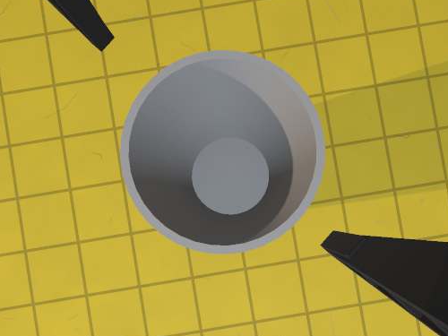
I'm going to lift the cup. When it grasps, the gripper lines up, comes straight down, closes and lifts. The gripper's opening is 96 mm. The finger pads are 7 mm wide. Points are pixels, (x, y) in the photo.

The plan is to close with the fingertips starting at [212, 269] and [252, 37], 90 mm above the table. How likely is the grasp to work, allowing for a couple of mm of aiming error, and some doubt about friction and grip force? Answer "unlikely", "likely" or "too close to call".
too close to call
